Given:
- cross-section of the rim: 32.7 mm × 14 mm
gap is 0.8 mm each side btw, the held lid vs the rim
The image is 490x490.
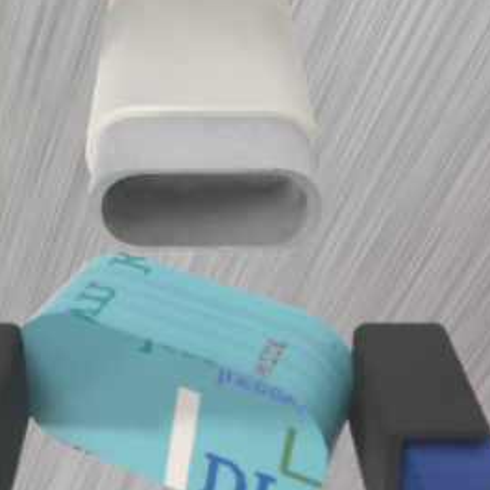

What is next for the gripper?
Swing the held lid's back end 22 degrees to the right and 10 degrees further from the camera, pivoting on its leading end. Roll it 6 degrees anticlockwise, as seen from its back end. Move the held lid 4.2 mm nearer to the camera. Then guide it straight on.

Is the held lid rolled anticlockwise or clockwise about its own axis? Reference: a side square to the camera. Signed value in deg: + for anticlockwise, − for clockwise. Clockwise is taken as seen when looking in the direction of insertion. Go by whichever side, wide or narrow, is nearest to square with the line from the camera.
19

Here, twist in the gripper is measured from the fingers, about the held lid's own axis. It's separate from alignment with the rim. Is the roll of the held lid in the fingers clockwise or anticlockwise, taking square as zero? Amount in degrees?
clockwise, 8 degrees
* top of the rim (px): (204, 211)
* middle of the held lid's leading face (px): (207, 344)
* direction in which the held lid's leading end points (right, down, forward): [0.37, -0.37, 0.85]

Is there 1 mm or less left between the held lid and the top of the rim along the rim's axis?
no
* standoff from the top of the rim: 22.1 mm
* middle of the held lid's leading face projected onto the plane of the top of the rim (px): (203, 235)
